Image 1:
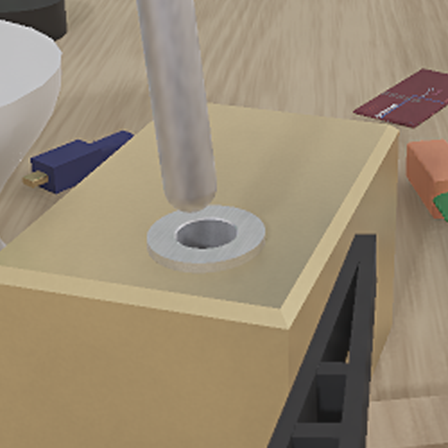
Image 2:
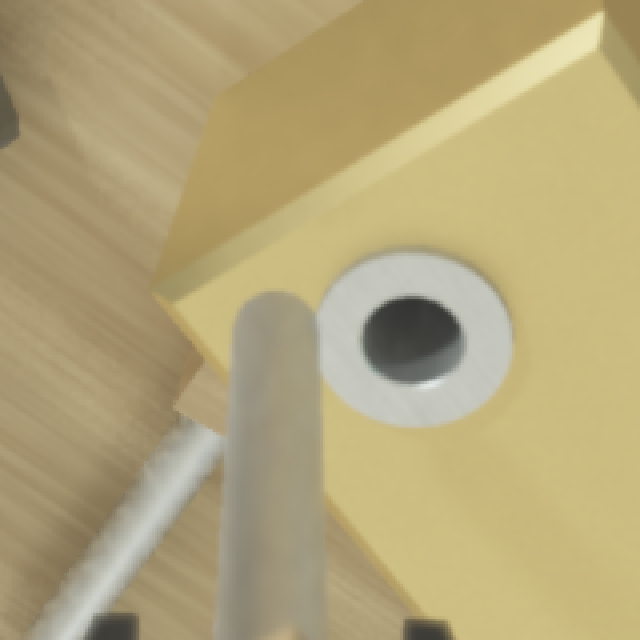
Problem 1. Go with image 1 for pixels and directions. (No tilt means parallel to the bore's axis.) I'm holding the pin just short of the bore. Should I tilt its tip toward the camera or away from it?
Away from the camera.
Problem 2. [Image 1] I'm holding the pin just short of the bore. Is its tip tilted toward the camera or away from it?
Toward the camera.
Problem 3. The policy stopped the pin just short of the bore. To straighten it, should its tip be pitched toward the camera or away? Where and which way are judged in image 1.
Its tip should be pitched away from the camera.
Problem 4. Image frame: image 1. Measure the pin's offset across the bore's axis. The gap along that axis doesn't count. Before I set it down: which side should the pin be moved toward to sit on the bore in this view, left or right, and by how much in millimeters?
Right, 2 millimeters
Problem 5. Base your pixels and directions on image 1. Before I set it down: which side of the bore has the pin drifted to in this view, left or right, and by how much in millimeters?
Left, 2 millimeters
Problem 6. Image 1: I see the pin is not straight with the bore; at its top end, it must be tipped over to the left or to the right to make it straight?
It must be tipped to the right.
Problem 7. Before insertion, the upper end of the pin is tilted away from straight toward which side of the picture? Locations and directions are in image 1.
Left
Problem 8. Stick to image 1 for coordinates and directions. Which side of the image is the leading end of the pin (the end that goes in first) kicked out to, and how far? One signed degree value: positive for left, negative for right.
-5°
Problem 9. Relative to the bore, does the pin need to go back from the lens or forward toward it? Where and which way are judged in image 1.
Back from the lens, 14 mm.
